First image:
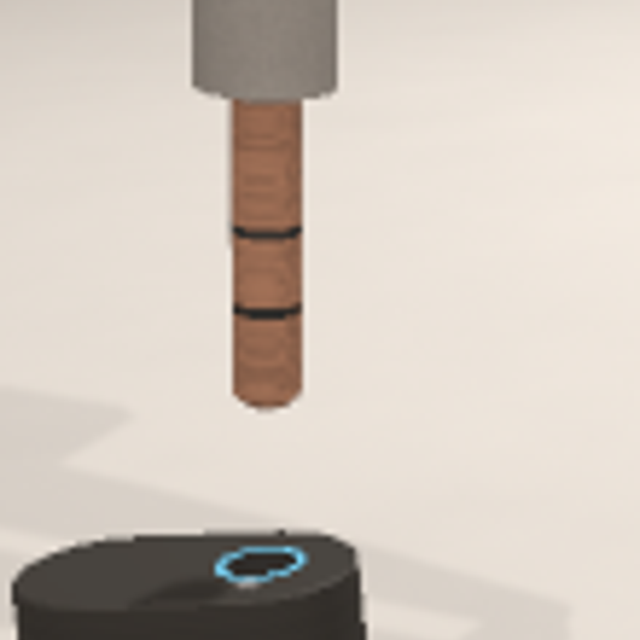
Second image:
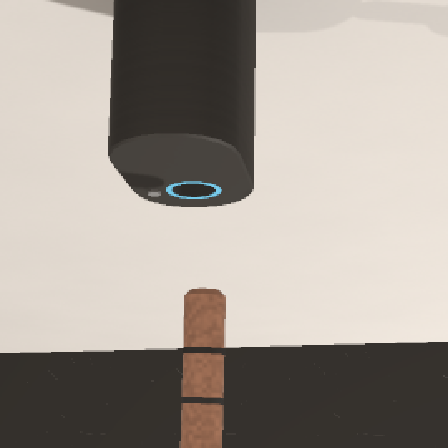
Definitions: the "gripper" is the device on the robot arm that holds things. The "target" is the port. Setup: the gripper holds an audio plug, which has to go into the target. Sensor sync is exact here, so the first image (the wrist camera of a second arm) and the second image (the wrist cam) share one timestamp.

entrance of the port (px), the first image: (260, 563)
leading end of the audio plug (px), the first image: (267, 401)
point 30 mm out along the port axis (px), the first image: (224, 257)
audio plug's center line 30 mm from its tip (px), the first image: (265, 86)
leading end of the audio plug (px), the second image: (205, 289)
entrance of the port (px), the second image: (193, 190)
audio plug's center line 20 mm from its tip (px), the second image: (201, 420)
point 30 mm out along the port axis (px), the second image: (188, 381)
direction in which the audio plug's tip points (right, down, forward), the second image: [0.04, -0.99, 0.11]
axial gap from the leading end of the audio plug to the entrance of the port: 15.5 mm
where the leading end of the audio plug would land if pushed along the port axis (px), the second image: (207, 193)
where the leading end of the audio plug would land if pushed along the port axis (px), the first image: (284, 555)
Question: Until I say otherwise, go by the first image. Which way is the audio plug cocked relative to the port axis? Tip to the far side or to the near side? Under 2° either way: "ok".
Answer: far side
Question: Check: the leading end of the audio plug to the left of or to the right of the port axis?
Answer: right
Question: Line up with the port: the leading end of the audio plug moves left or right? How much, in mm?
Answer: left, 2.4 mm
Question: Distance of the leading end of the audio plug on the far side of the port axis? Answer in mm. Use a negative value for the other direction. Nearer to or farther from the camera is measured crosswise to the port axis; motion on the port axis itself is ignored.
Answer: 1.3
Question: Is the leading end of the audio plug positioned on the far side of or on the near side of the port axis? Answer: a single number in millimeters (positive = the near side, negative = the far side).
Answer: -1.3
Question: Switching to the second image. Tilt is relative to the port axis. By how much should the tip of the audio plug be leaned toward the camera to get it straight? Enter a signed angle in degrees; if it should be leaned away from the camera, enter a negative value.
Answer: -6°
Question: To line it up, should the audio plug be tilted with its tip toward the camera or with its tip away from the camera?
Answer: Tilt it 6° with its tip away from the camera.
